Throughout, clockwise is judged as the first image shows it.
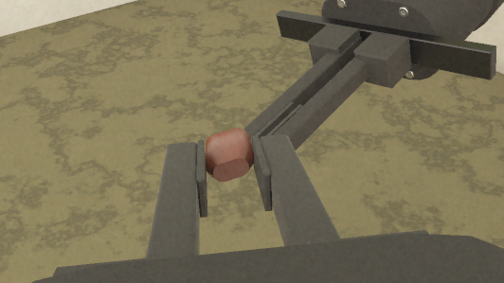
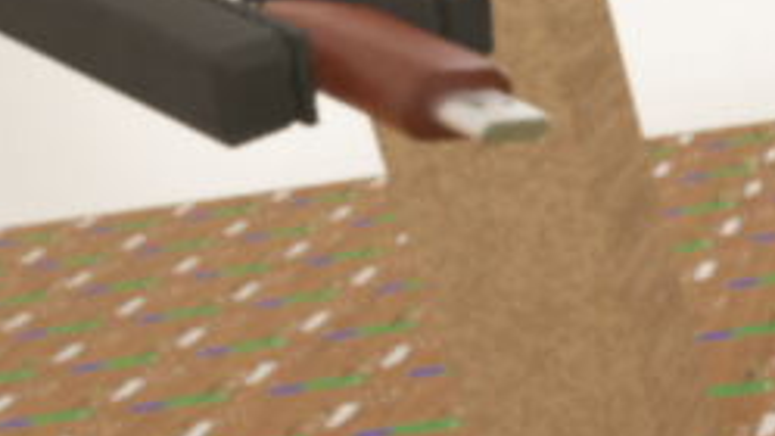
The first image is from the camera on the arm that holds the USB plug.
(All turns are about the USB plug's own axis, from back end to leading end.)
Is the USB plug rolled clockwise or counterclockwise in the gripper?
counterclockwise

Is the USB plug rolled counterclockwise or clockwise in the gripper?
counterclockwise
